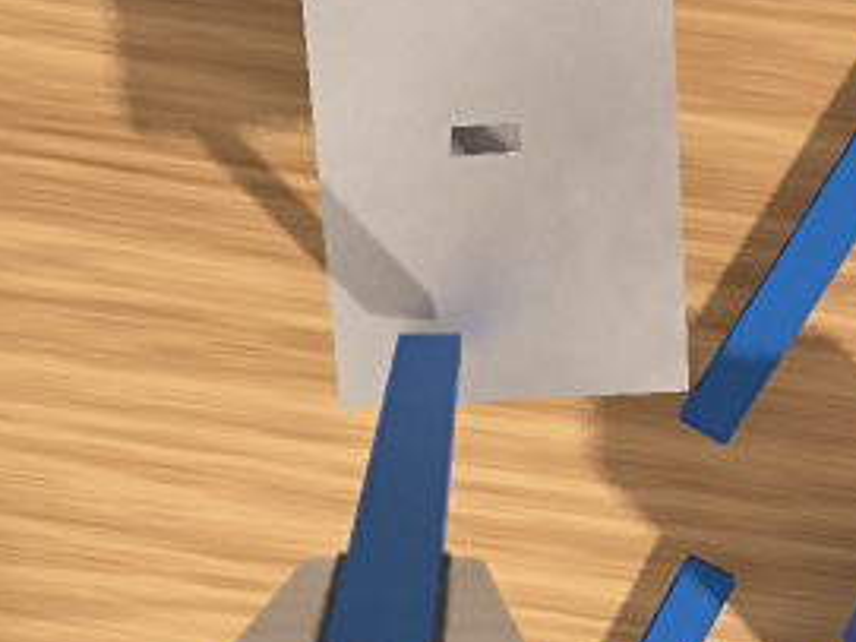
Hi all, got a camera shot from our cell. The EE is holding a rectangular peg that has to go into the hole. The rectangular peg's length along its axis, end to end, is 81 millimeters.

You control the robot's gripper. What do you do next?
Tilt the rectangular peg's tail end 4 deg to the left and 4 deg toward the top of the picture, pivoting on its tip. Roll it 4 deg anticlockwise, as seen from its tail end. Shift the rectangular peg 7 mm to the right and 25 mm toward the top of the picture. Then slide it straight in.
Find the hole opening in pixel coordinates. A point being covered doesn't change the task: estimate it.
(484, 140)
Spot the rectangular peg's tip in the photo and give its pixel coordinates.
(430, 342)
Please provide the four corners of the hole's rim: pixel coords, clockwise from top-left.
(448, 127), (519, 122), (521, 152), (450, 157)
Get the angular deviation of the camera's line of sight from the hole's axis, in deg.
6 deg
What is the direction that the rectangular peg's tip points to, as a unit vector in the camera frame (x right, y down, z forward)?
[-0.01, -0.28, 0.96]
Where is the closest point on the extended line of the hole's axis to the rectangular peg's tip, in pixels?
(483, 141)
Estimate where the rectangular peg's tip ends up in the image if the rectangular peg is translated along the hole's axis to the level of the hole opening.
(432, 338)
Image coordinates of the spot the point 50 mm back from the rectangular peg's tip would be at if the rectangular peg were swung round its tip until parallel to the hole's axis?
(369, 458)
